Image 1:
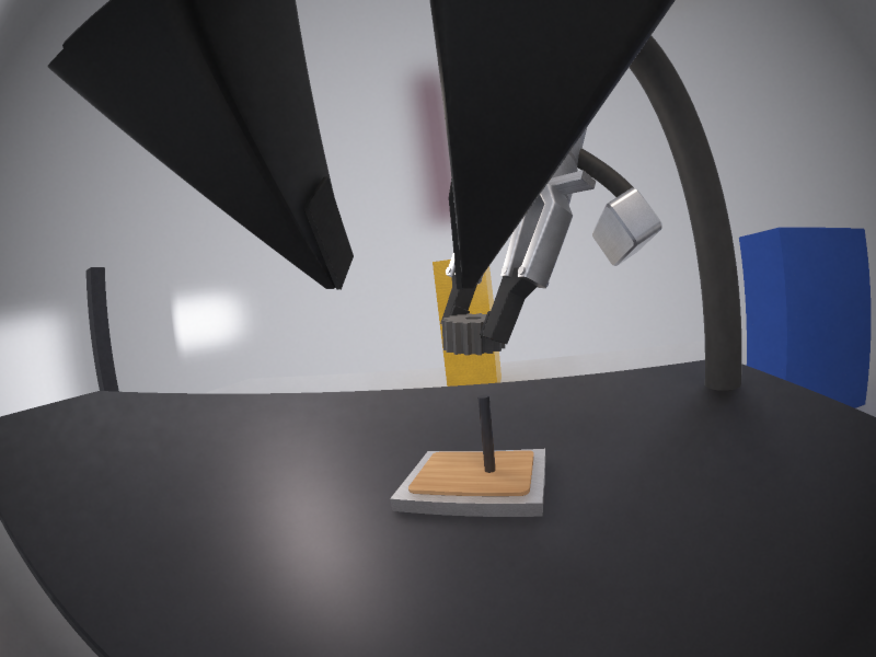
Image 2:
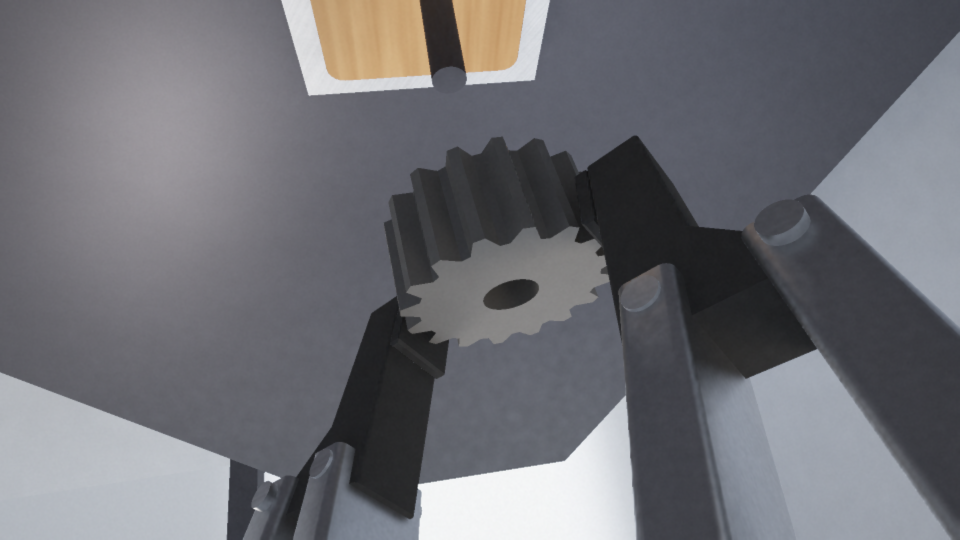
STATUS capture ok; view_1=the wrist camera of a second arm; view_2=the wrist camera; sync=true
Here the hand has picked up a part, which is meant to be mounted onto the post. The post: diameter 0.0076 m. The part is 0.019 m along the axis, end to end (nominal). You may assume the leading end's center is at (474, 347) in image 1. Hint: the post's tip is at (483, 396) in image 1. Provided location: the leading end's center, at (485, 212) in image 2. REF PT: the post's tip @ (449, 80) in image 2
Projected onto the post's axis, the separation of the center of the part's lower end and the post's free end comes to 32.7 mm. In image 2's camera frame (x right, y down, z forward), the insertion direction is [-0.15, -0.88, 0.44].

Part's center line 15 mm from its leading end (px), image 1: (473, 324)
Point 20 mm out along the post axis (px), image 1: (480, 366)
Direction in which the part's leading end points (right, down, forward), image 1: [0.05, 0.98, 0.18]
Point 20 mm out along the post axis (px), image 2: (462, 154)
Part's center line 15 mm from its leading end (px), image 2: (505, 276)
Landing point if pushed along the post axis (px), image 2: (462, 86)
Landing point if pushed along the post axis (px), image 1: (479, 397)
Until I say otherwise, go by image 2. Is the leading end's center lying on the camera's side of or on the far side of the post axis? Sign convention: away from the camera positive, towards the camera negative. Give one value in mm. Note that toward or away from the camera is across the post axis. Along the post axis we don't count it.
2.3
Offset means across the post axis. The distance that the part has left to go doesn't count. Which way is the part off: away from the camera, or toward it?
away
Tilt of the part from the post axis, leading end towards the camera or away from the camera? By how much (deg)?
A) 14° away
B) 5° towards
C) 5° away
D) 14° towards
C
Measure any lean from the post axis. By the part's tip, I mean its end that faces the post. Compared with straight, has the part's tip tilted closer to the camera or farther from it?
Farther from the camera.
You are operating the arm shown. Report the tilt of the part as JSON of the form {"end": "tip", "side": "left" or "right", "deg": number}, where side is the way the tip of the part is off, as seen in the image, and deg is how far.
{"end": "tip", "side": "left", "deg": 5}
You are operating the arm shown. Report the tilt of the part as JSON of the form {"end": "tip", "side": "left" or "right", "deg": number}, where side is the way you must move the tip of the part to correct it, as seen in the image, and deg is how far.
{"end": "tip", "side": "right", "deg": 5}
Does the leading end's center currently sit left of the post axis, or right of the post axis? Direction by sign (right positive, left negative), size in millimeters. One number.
2.6
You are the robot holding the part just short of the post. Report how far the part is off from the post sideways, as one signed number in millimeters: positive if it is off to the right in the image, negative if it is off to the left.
+2.6 mm
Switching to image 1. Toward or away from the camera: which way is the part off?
Toward the camera
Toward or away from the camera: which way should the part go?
Away from the camera
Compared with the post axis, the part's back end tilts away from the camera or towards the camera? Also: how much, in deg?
Towards, 6°
